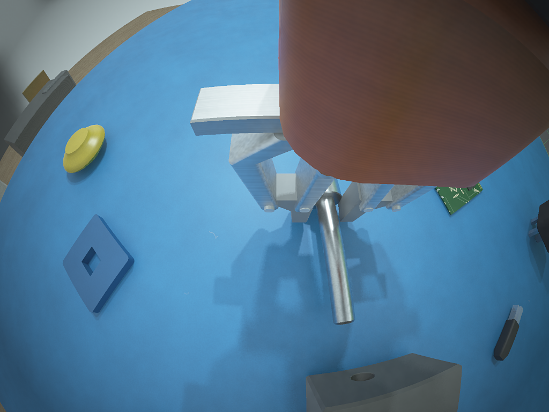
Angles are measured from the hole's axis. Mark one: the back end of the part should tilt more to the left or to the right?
right
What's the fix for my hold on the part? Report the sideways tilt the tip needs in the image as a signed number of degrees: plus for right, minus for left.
-4°
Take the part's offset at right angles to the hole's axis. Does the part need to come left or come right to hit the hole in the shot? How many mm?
Right, 8 mm
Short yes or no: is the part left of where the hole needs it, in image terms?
Yes
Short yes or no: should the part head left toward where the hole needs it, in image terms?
No
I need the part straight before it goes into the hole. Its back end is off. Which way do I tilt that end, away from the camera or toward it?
Toward the camera.
